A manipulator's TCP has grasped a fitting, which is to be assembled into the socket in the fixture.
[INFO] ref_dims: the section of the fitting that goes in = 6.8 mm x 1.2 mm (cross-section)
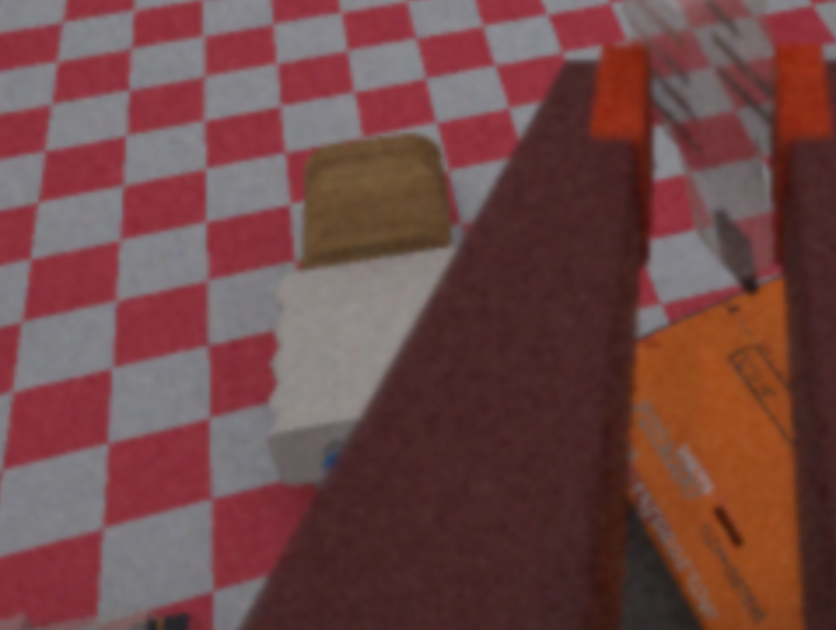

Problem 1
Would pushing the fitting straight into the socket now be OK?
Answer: No. Tilt the fitting's back end 9° right, pivoting on its tip. Then guide it straight in.

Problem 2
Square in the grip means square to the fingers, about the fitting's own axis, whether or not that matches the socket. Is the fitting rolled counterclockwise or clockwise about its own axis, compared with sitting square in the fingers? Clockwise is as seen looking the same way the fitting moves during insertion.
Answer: counterclockwise
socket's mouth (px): (728, 526)
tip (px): (740, 278)
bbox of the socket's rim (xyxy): [711, 504, 745, 548]
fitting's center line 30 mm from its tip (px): (706, 83)
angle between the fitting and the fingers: 90°
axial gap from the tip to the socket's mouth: 55.7 mm
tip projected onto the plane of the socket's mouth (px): (728, 526)
